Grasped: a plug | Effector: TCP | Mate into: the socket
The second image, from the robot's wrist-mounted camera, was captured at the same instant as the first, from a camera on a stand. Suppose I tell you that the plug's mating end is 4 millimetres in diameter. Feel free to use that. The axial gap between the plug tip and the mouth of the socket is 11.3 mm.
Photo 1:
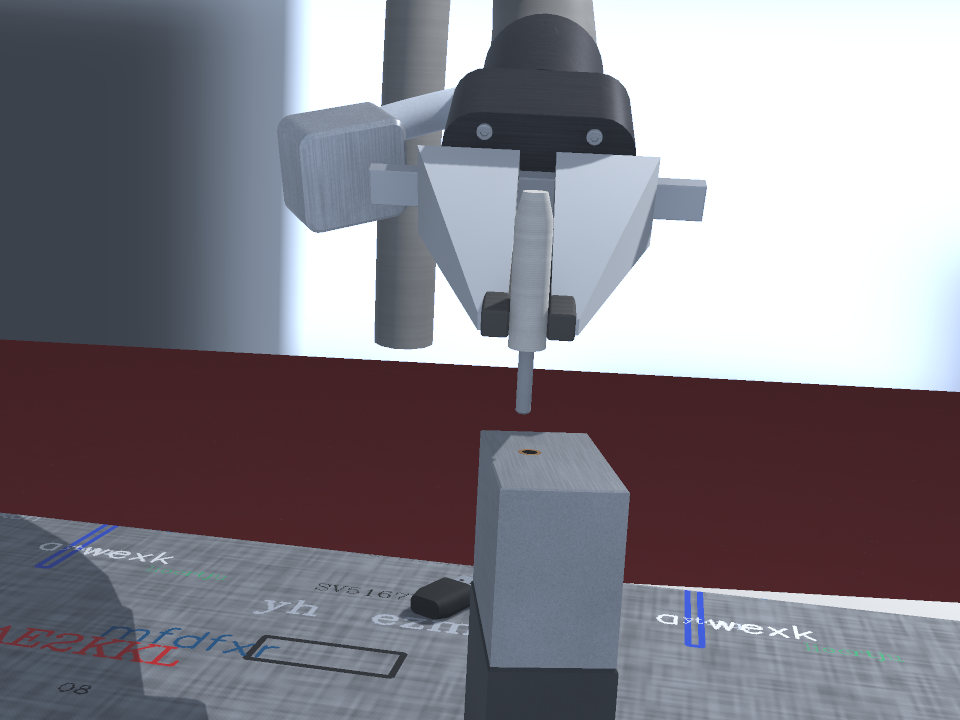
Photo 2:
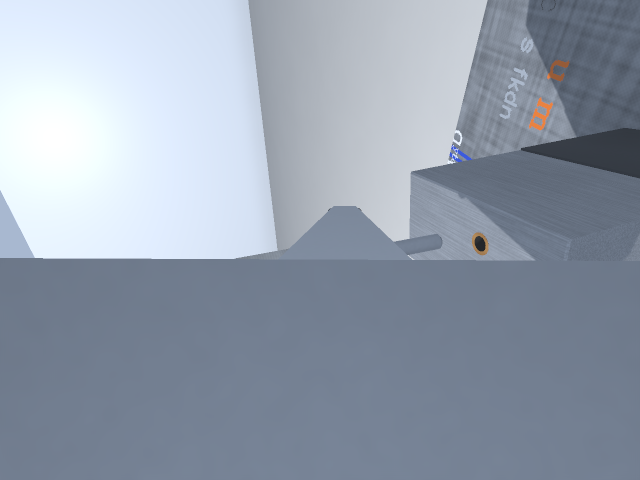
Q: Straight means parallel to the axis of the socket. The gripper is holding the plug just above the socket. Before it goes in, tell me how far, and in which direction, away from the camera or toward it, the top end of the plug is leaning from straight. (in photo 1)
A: 5.4 degrees, toward the camera

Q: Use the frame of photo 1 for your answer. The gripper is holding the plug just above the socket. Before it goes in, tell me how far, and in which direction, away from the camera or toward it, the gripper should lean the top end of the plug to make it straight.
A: 5.4 degrees, away from the camera

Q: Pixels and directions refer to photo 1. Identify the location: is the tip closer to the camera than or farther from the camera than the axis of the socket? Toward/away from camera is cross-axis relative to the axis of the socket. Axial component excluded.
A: Closer
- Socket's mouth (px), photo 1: (529, 452)
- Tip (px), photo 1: (523, 412)
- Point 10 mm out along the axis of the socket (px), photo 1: (531, 415)
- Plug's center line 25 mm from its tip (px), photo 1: (528, 320)
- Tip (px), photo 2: (439, 240)
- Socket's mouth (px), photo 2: (480, 243)
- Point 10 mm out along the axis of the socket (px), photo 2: (448, 252)
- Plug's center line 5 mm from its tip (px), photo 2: (422, 244)
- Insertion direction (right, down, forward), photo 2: [0.93, -0.22, 0.28]
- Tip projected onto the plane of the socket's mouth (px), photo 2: (475, 231)
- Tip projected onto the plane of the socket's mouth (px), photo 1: (520, 453)

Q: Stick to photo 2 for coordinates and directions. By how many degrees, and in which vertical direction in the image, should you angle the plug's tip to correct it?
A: 3.5° up
